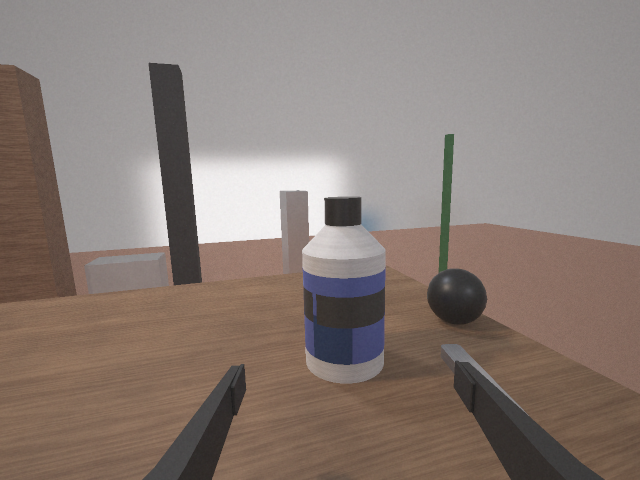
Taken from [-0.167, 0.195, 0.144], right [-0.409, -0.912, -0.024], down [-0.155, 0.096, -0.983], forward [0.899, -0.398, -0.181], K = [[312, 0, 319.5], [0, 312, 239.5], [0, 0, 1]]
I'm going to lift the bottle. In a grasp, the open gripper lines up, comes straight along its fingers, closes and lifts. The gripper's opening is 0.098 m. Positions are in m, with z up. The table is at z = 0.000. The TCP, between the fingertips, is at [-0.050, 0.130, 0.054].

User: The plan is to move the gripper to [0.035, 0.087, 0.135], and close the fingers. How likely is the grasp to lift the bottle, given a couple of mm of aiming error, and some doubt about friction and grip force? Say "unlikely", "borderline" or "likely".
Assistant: borderline

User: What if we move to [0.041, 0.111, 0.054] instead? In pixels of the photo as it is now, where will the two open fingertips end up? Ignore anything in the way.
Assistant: [247, 303] and [376, 301]
